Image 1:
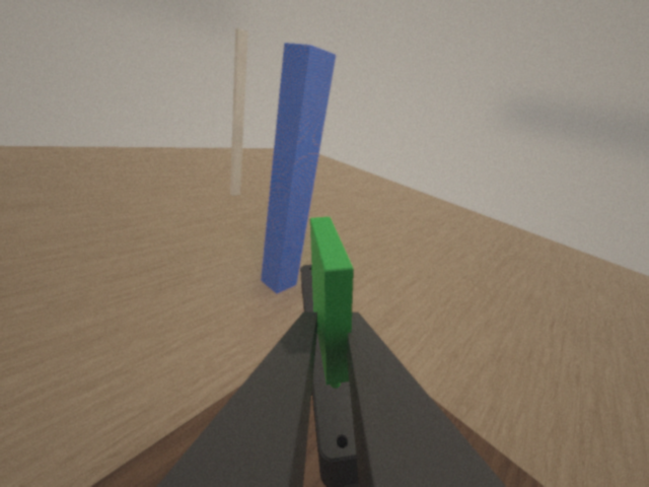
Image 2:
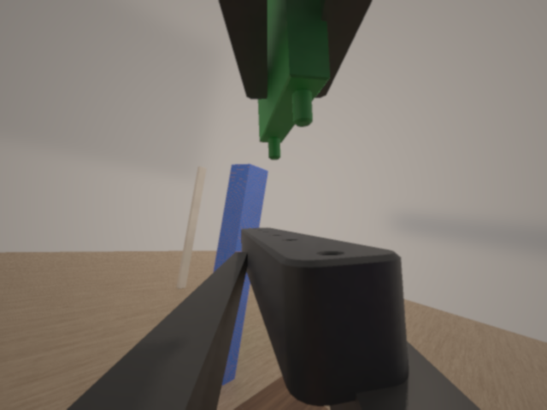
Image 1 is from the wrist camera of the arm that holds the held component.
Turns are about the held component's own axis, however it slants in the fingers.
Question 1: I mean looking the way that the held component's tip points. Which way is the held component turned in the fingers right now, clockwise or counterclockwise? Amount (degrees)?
9 degrees counterclockwise
